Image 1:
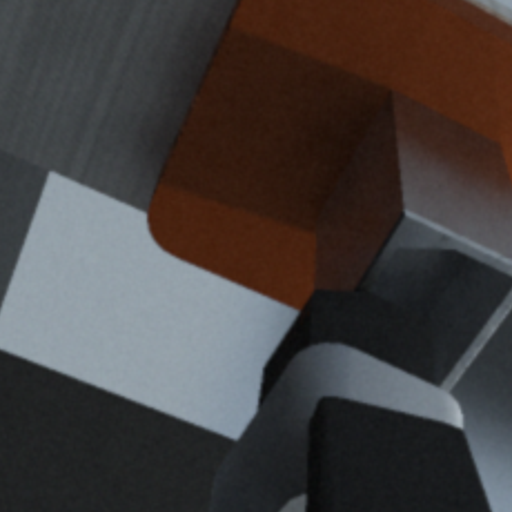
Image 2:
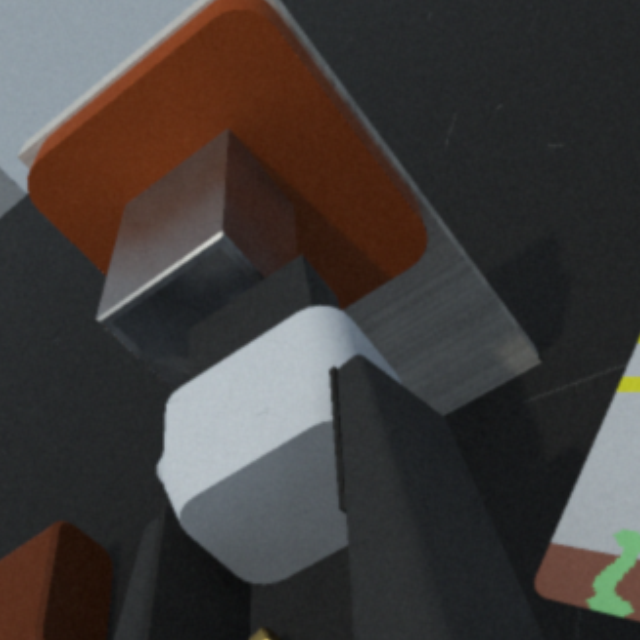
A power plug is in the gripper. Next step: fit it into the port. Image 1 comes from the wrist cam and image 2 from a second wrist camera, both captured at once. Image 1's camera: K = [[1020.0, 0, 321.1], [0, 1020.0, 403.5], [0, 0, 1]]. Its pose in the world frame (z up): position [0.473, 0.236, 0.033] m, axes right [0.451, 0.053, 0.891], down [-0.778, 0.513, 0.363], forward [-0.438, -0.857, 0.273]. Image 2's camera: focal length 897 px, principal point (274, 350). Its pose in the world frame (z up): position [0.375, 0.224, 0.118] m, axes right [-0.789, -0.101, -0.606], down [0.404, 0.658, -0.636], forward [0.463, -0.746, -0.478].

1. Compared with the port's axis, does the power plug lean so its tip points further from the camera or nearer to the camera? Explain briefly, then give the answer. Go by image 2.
If it were straight, the power plug would be seen about 35° from end-on
It's seen about 33° from end-on
Its back end leans 35 - 33 = 2° nearer to the camera, so its tip points further from the camera
Answer: Further
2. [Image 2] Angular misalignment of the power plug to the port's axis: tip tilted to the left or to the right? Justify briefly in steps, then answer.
Tip at (274, 325)
30 mm back along its center line: (294, 483)
If it were straight, that would be at (279, 488)
The difference has a component of 14.6 px to the right
At about 9.63 px/mm, that's 14.6 / 9.63 = 1.5 mm
Its back end leans asin(1.5 / 30) = 3° that way, so its tip points to the left
Answer: Left
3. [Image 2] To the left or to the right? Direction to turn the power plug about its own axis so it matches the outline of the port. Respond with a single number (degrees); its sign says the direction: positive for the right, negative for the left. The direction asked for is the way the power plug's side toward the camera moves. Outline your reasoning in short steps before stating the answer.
Across its tip, its midline runs from (220, 359) to (331, 288)
Matched to the port, that would run from (221, 360) to (330, 287)
So it's rolled about 1° to the right
Answer: -1
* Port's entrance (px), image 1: (421, 318)
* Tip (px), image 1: (339, 351)
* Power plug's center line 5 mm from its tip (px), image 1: (338, 380)
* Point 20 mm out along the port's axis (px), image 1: (434, 434)
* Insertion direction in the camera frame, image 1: [0.01, -0.62, 0.78]
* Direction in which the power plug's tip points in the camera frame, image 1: [0.05, -0.66, 0.75]
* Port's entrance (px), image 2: (199, 320)
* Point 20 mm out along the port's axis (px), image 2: (190, 419)
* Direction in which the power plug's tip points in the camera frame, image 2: [-0.07, -0.57, 0.82]
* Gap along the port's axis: 0.9 mm
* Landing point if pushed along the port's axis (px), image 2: (274, 321)
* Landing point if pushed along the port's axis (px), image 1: (339, 347)
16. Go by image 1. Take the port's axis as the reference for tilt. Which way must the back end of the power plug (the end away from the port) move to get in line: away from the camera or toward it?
Toward it
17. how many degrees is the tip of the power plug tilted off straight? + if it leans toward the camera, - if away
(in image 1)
+2°
